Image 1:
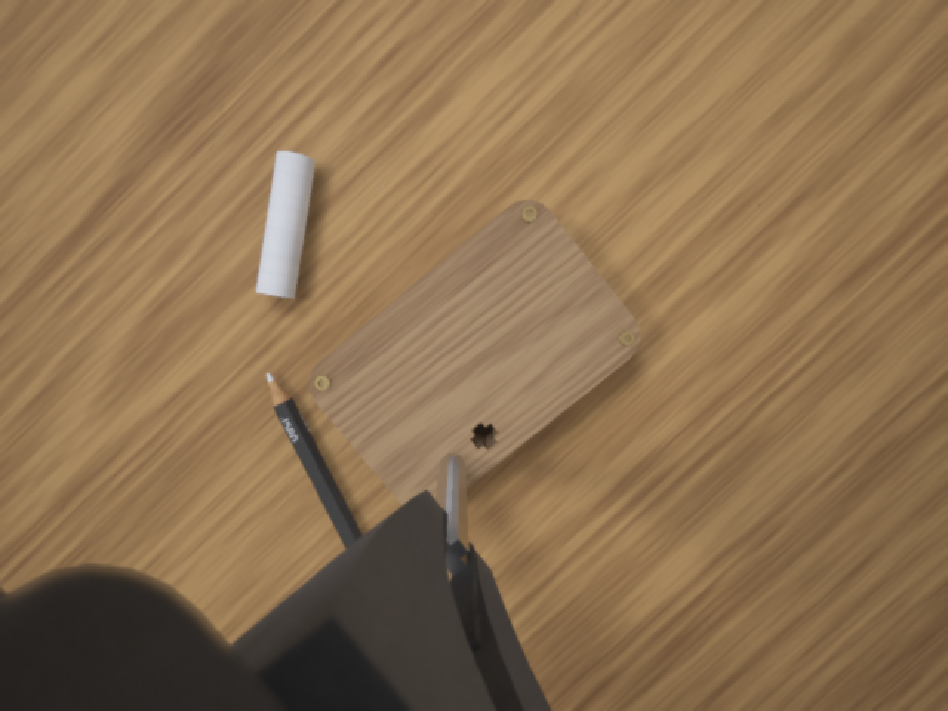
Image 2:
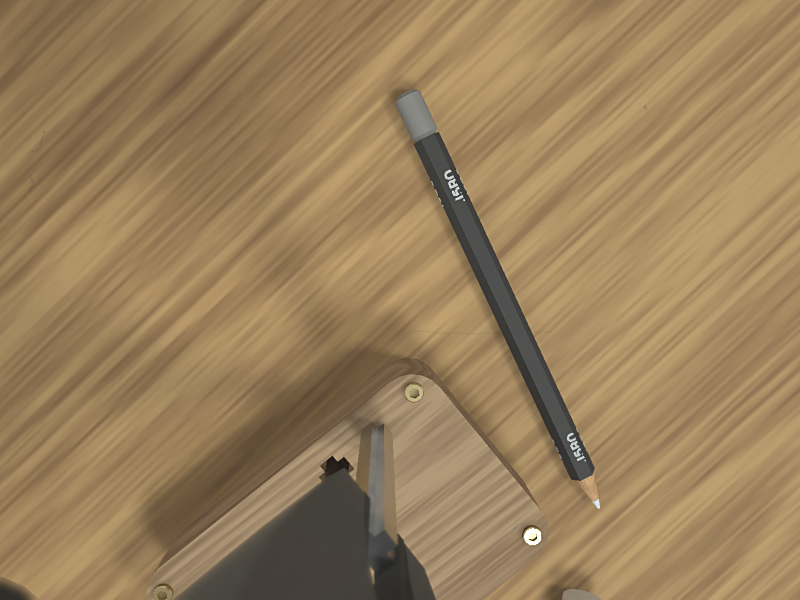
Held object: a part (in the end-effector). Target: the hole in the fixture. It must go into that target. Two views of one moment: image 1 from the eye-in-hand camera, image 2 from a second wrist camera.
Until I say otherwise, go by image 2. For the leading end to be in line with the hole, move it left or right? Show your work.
Leading end at [376, 437], hole at [336, 473]
Gap along the axis ≈ 0.2 mm
Pushed straight in, it lands at [376, 437]
Its miss has a component of 36.8 px right
Scale that way ≈ 4.15 px/mm
Offset = 36.8 / 4.15 = 8.9 mm
Answer: Left
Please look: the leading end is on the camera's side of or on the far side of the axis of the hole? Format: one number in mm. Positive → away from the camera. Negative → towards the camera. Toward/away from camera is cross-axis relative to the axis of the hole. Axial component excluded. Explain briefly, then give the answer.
Image 2: leading end at [376, 437], hole at [336, 473]
Image 1: leading end at [452, 465], hole at [484, 436]
Let g be the gap along the axis, d the offset away from image 2's camera, and s the offset to the right in image 2
s ≈ 8.9 mm
In image 2 it looks -9.5 mm out along the axis: 0.34 g + 0.94 d - 0.07 s = -9.5
In image 1 it looks 7.1 mm out along the axis: 0.21 g - 0.95 d - 0.23 s = 7.1
Solving: g = 0.3 mm, d = -9.6 mm
Answer: -9.6
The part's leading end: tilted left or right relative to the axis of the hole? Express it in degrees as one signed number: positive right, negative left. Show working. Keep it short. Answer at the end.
Leading end at [376, 437]
50 mm back along its center line: [373, 521]
If it were straight, that would be at [377, 526]
The difference has a component of 4.5 px left
At about 5.95 px/mm, that's 4.5 / 5.95 = 0.8 mm
Its tail end leans asin(0.8 / 50) = 1° that way, so its leading end points right
Answer: +1
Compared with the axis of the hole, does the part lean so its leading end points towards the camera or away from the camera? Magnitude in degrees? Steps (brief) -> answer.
Leading end at [376, 437]
50 mm back along its center line: [373, 521]
If it were straight, that would be at [377, 526]
The difference has a component of 4.4 px towards the camera
At about 5.74 px/mm, that's 4.4 / 5.74 = 0.8 mm
Its tail end leans asin(0.8 / 50) = 1° that way, so its leading end points away from the camera
Answer: Away, 1 degree
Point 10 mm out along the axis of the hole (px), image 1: [485, 443]
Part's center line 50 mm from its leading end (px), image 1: [449, 532]
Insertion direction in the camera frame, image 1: [-0.01, -0.07, 1.00]
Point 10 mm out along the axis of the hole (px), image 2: [334, 488]
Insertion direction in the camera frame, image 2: [-0.04, -0.10, 0.99]
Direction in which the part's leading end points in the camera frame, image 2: [-0.03, -0.08, 1.00]
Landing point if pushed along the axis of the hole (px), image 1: [452, 465]
